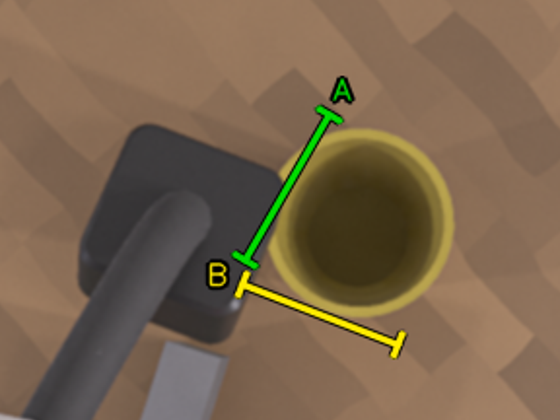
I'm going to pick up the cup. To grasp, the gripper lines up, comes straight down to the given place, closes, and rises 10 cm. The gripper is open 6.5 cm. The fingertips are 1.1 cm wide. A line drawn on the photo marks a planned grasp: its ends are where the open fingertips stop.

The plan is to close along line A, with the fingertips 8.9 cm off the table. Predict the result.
It slips out as the fingers close.
